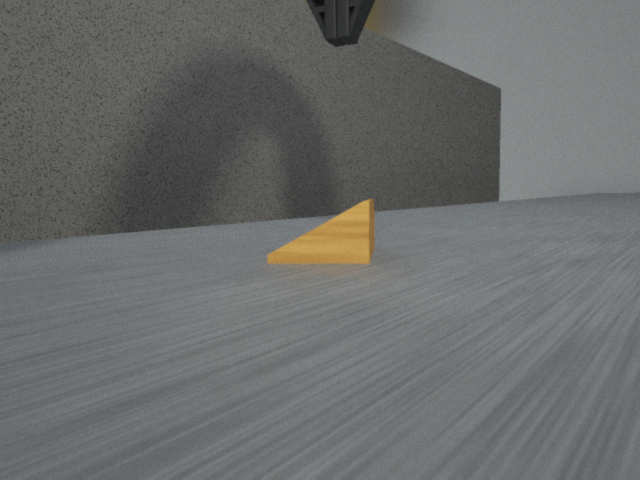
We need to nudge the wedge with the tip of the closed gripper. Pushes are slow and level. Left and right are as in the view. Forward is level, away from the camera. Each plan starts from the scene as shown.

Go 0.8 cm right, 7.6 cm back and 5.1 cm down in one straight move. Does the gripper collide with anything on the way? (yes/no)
no

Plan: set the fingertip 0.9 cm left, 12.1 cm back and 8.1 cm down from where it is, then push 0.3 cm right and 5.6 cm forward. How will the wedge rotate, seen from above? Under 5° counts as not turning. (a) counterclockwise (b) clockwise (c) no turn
c
